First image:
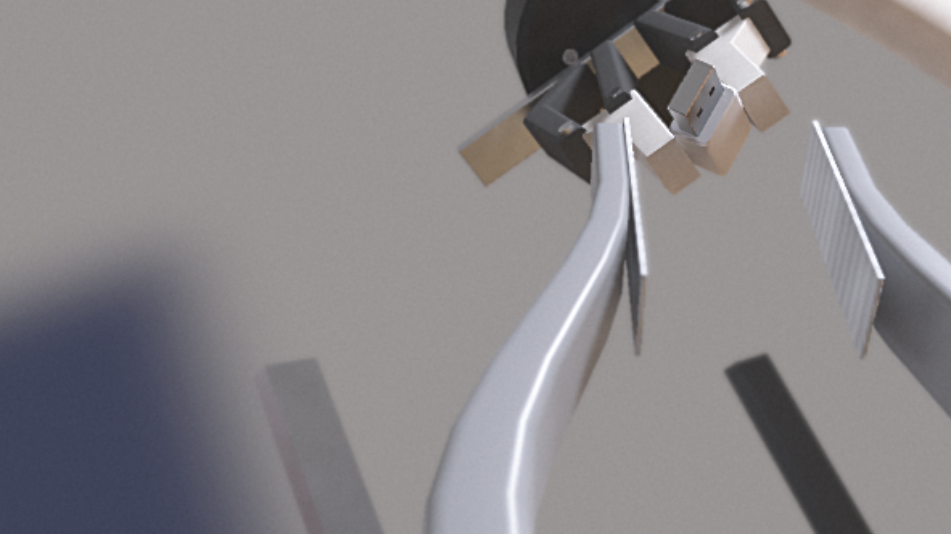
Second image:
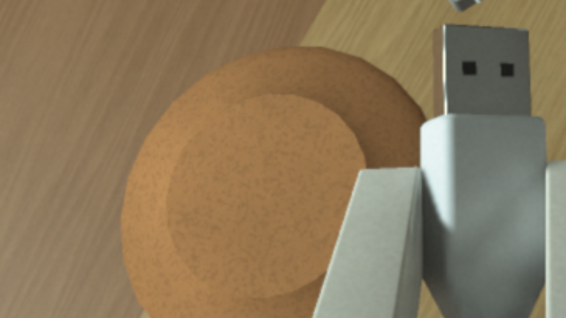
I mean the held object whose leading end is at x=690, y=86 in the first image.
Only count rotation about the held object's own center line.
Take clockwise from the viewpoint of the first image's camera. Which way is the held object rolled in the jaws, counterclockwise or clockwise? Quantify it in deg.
counterclockwise, 27°
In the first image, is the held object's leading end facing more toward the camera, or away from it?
toward
